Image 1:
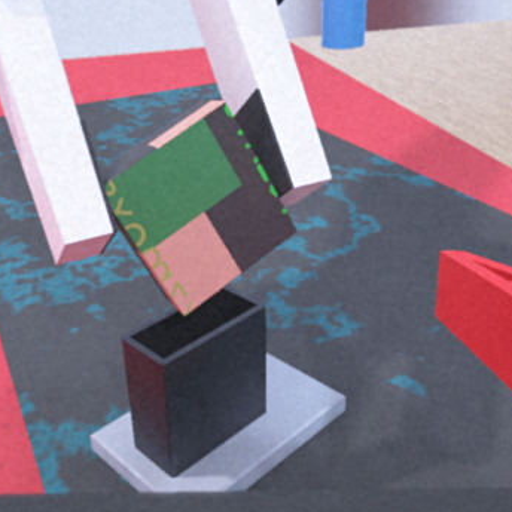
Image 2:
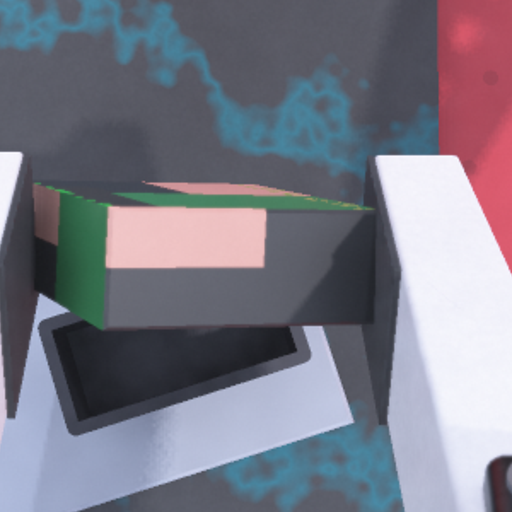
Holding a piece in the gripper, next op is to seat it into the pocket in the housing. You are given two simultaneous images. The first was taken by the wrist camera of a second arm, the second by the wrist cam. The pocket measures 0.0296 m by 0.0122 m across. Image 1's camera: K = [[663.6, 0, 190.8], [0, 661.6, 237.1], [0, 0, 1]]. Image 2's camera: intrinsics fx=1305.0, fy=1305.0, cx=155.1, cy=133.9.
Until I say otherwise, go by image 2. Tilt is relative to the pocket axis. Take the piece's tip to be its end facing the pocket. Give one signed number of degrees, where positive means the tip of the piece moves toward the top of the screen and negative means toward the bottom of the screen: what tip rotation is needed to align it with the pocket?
-12.1
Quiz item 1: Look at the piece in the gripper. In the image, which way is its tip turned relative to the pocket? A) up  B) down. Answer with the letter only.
A
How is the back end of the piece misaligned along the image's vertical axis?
Tilted down
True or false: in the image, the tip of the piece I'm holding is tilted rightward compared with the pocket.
False
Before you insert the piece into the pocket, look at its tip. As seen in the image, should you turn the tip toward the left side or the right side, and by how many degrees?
The right side, 23.5 degrees
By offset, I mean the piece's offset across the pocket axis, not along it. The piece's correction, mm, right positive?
3.5 mm
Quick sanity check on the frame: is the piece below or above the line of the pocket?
Above
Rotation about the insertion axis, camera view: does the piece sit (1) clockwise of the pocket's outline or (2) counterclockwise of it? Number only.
1
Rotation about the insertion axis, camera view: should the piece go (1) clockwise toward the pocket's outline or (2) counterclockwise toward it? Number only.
2
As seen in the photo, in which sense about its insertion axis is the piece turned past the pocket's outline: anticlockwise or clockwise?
clockwise
